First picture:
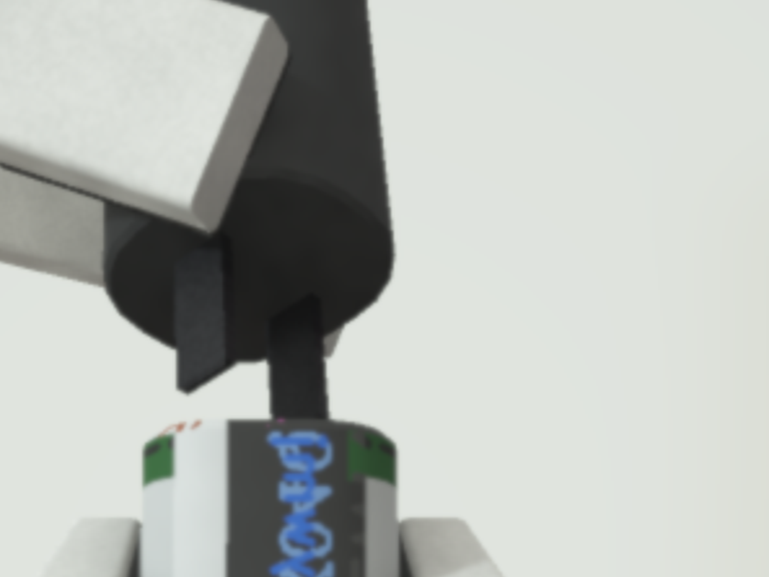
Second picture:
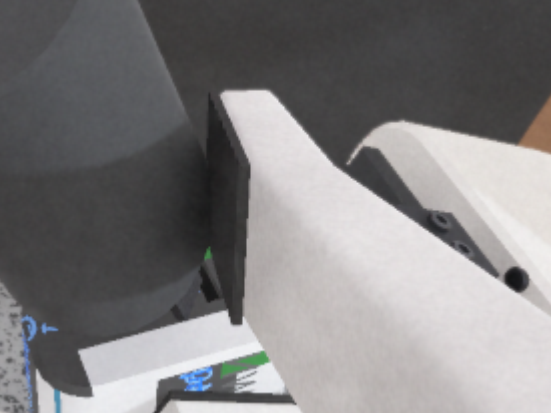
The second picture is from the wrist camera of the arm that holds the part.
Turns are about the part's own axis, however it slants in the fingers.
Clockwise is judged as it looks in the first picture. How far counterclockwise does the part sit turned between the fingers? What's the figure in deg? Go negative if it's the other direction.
24
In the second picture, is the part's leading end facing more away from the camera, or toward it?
Away
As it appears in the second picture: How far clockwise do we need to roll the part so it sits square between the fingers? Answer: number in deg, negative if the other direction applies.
-24
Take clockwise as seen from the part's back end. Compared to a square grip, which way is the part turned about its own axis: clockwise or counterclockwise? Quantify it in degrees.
24° clockwise
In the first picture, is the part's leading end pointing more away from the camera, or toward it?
Toward
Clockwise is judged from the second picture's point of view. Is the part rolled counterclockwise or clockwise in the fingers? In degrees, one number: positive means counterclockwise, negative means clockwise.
-24
